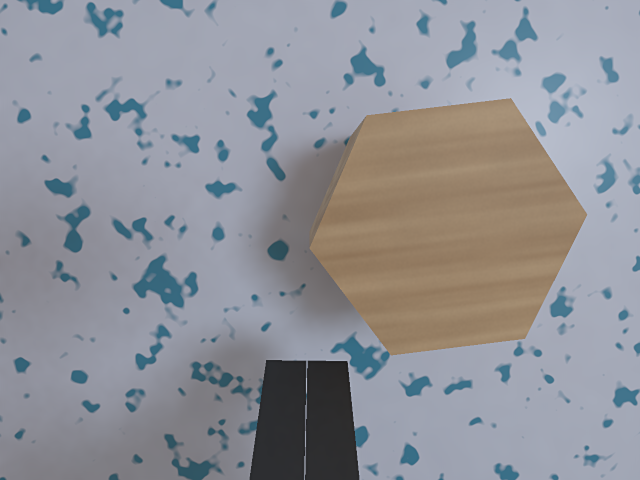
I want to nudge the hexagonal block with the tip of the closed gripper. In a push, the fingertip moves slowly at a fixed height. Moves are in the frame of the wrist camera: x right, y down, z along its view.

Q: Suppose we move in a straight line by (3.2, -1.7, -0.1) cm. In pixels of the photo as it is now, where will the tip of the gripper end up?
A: (432, 319)

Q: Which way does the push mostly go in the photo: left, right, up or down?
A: right

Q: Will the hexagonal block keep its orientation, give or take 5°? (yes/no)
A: no

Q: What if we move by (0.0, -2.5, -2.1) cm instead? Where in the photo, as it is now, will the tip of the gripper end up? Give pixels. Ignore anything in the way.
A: (303, 298)

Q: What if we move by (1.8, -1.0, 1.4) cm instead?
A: (369, 333)
